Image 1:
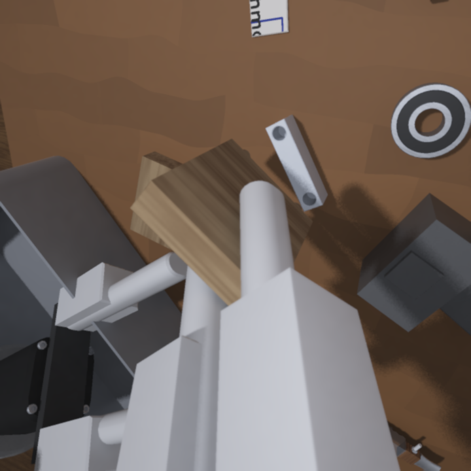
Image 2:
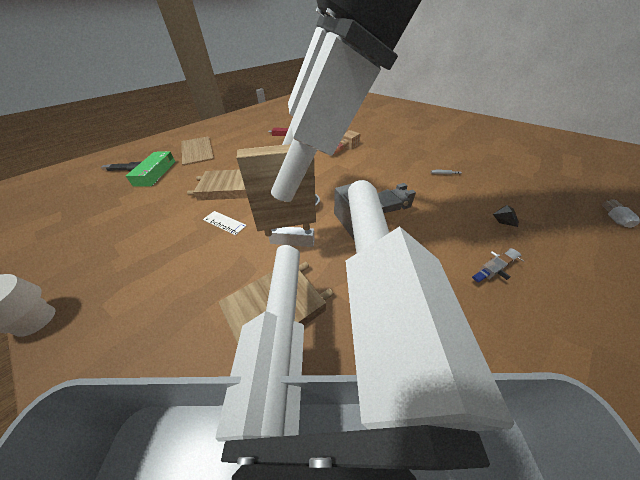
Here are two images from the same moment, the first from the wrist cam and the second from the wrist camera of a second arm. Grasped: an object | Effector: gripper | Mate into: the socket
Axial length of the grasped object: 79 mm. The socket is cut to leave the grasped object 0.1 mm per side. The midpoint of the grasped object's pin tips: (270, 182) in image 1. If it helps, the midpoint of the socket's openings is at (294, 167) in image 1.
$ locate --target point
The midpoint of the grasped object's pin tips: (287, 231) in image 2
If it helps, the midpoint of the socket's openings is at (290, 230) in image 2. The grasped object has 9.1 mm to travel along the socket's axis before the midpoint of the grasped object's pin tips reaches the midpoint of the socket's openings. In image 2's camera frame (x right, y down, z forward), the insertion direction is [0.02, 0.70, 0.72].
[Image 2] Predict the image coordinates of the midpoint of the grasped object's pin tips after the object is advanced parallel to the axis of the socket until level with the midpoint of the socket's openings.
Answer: (289, 238)

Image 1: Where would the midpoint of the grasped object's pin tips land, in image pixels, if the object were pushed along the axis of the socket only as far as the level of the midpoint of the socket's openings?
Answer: (275, 177)

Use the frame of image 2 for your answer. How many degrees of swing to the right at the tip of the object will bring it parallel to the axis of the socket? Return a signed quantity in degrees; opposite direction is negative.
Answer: 1

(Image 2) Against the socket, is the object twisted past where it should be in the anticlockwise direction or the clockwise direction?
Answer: anticlockwise

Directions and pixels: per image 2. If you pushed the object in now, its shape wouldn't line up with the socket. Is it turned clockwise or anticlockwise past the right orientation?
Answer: It's turned anticlockwise past it.

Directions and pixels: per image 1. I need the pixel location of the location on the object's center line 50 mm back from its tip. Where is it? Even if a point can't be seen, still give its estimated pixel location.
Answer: (234, 220)

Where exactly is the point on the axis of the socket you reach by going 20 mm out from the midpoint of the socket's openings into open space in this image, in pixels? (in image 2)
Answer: (288, 215)

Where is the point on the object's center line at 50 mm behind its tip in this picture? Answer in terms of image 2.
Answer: (280, 185)

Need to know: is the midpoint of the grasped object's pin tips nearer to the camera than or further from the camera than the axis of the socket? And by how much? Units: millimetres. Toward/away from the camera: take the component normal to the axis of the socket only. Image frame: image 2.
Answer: Nearer, 10.8 mm

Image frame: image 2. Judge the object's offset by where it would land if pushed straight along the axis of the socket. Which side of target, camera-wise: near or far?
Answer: Near.

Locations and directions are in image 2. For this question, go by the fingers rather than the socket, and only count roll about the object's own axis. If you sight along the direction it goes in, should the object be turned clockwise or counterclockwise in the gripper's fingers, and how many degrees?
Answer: Clockwise, 4 degrees

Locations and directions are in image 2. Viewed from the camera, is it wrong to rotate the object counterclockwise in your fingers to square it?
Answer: Yes

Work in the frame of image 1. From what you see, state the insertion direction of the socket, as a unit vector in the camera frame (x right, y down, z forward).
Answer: [0.36, -0.40, 0.84]
